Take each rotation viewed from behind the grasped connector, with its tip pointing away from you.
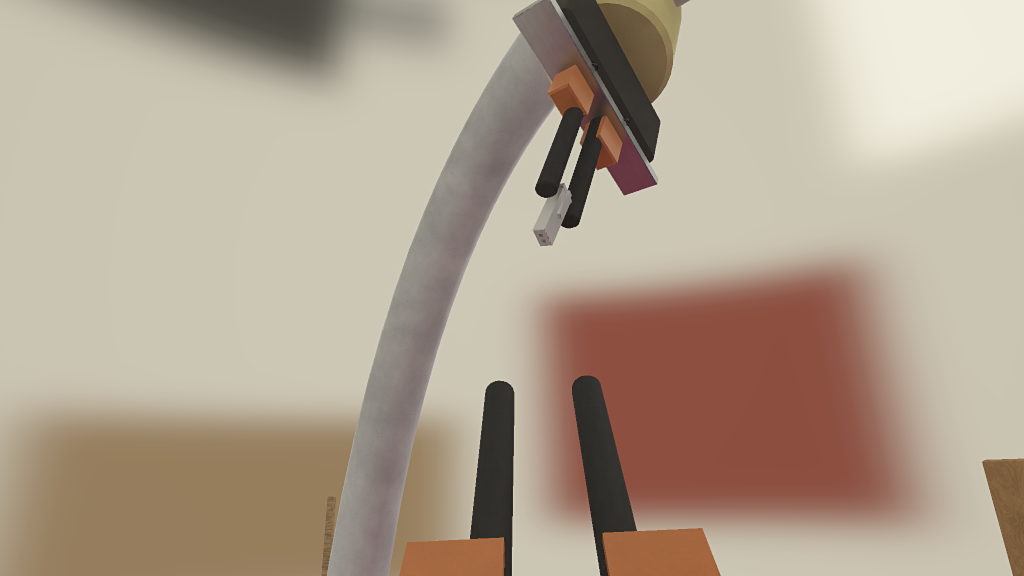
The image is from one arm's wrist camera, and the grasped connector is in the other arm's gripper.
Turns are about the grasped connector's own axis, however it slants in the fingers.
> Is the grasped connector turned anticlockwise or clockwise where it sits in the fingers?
anticlockwise

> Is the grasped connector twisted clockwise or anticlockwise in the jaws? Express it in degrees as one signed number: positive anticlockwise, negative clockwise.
12
